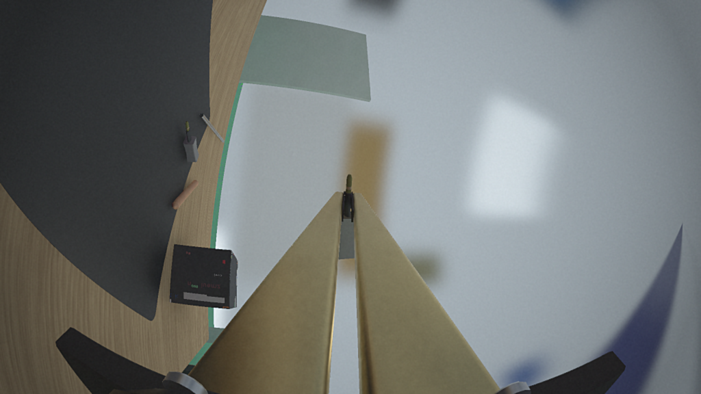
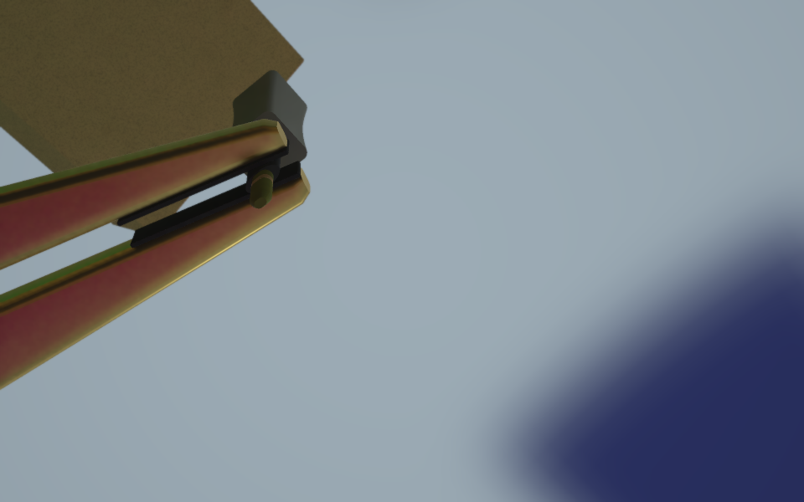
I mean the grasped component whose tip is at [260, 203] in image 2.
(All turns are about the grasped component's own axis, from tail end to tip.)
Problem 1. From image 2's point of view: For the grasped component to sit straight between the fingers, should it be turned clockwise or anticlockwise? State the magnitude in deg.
clockwise, 16°
